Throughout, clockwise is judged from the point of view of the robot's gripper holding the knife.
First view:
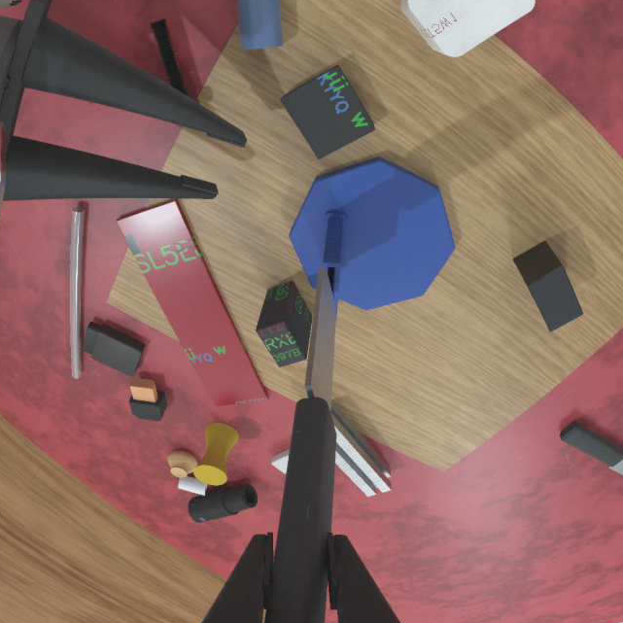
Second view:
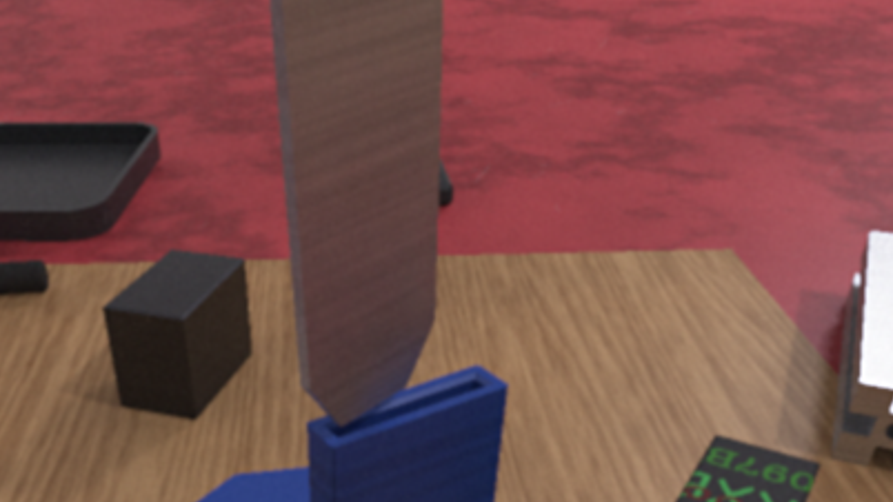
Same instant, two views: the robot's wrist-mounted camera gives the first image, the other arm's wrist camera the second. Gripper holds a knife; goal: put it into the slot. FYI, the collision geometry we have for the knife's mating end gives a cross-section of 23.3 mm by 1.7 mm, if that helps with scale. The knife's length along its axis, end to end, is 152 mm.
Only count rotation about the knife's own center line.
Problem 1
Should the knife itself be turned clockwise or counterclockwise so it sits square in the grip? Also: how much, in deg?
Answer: Clockwise, 15°
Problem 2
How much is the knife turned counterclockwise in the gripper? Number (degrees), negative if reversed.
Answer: +15
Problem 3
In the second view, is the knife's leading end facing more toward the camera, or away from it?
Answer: Away
